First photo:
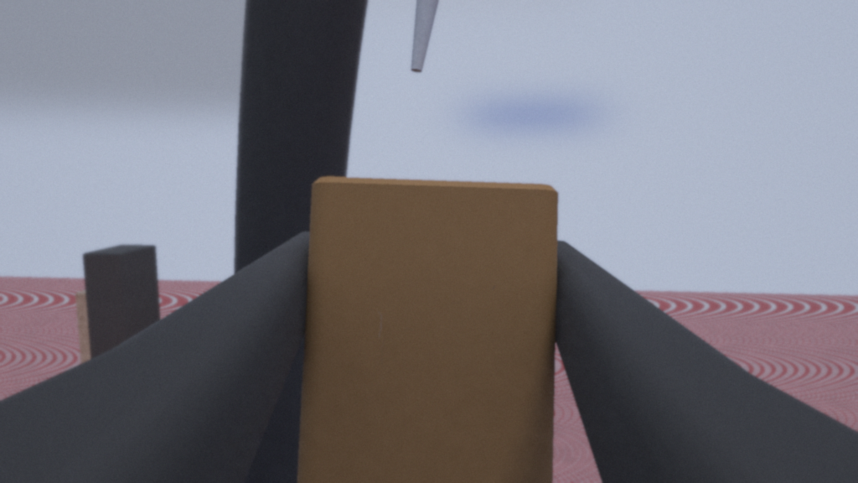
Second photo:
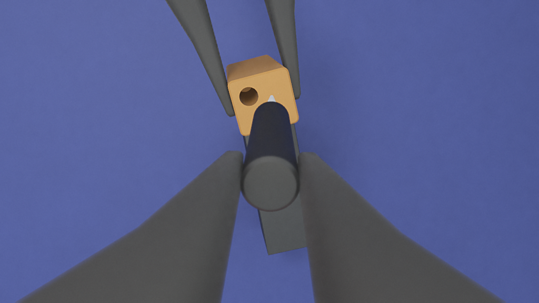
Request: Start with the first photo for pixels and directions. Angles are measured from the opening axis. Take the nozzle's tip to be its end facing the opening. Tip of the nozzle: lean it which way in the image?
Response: Right

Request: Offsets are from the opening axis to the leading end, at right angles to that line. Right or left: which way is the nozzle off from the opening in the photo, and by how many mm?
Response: Left, 11 mm

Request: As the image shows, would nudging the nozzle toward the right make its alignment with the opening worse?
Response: No
